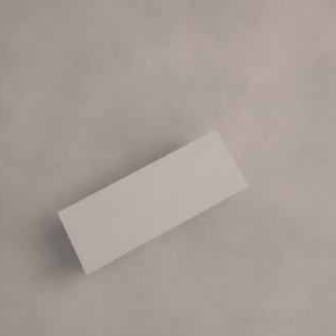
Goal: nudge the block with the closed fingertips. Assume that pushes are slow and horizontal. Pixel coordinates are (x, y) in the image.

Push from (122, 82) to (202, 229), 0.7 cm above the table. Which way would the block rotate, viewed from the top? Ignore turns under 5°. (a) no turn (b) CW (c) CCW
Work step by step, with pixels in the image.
In the image, it goes mostly down.
The center of mass is at (154, 202).
The push's line passes right of the center of mass.
Pushing down, right of the center of mass, turns it clockwise.
Answer: b
